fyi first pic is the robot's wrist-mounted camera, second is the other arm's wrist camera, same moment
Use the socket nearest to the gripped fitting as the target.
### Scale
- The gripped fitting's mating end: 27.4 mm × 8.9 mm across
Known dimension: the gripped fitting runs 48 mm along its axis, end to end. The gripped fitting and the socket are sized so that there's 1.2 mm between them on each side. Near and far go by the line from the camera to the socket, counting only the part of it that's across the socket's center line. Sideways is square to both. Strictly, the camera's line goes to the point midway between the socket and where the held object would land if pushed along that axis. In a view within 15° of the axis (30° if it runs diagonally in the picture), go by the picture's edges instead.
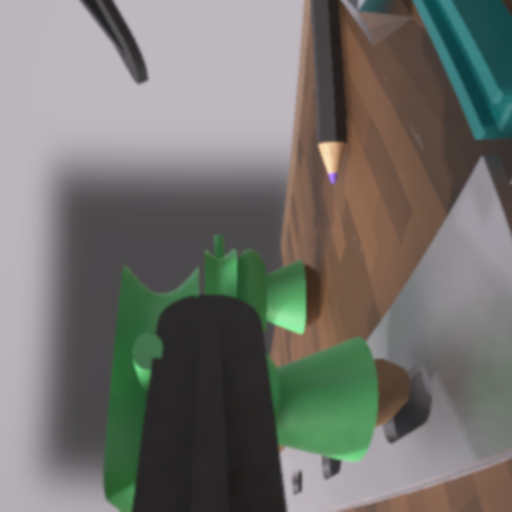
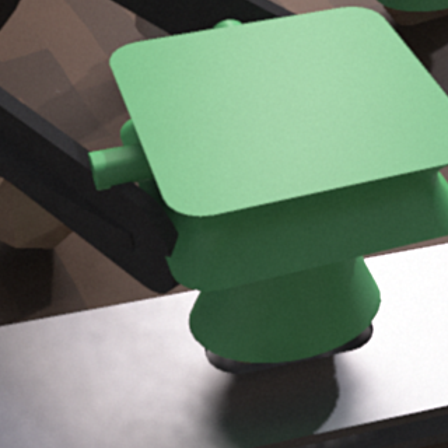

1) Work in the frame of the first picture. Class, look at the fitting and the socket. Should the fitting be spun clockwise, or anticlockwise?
clockwise

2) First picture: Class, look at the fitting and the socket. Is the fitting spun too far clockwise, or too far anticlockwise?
anticlockwise

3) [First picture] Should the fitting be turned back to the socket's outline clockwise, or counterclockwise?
clockwise

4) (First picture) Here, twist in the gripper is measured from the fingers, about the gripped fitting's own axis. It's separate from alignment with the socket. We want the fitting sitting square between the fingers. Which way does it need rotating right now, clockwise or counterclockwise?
It needs rotating counterclockwise, by 25.6°.

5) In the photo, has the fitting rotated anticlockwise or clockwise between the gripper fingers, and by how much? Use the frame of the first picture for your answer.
It has rotated 25.6° clockwise between the fingers.

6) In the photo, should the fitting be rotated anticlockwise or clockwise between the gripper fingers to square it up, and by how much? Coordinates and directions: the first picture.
It should be rotated 25.6° anticlockwise between the fingers.

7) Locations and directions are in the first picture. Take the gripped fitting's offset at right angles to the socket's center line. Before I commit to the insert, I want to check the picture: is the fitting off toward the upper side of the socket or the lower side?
It's off toward the upper side in the picture.

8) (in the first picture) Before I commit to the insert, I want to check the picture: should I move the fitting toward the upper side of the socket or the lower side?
Move it toward the lower side in the picture.

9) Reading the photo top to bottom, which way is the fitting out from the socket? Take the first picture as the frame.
Toward the top
